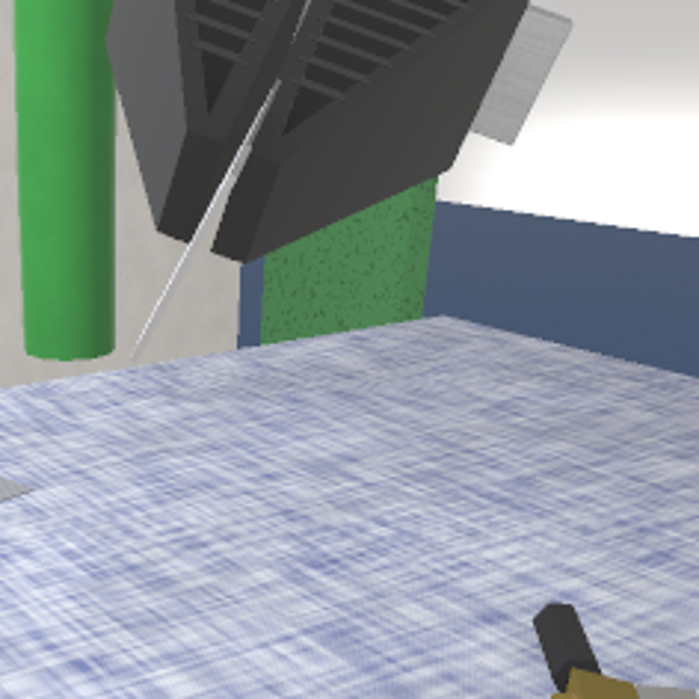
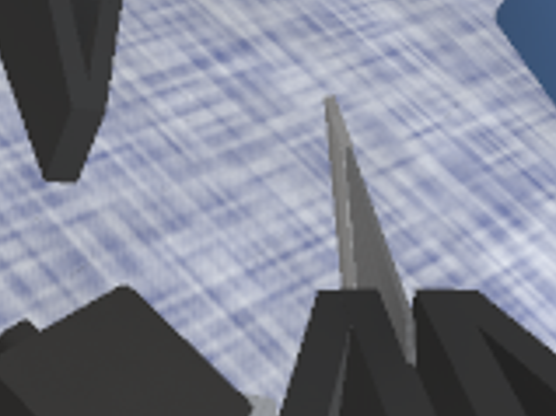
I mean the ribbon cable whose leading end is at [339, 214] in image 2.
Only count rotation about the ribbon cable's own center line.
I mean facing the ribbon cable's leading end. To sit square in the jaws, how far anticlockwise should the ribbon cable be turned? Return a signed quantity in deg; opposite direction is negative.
10.2
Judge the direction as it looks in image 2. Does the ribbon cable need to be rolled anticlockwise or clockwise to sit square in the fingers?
clockwise
